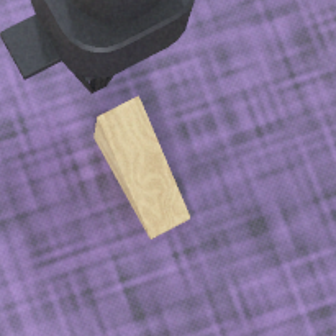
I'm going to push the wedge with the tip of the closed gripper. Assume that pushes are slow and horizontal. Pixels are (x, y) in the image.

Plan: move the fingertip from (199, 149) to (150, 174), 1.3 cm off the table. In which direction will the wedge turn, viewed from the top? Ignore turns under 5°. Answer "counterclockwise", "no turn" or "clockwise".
clockwise
